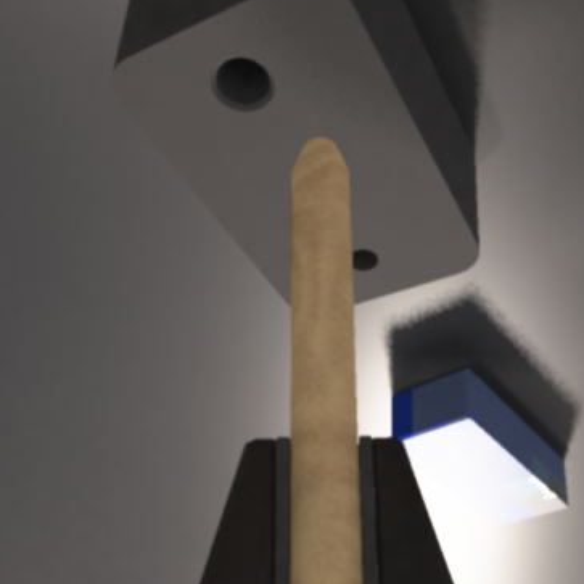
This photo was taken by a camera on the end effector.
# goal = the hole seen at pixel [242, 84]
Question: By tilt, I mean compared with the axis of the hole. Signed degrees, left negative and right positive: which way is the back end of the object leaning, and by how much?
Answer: +3.4°

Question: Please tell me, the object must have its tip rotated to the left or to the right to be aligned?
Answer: To the right.

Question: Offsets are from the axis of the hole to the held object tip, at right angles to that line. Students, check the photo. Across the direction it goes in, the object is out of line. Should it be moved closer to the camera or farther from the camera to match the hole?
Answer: Farther

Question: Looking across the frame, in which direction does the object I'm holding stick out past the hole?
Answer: To the right.

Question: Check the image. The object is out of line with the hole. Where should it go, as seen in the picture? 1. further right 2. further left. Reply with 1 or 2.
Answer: 2
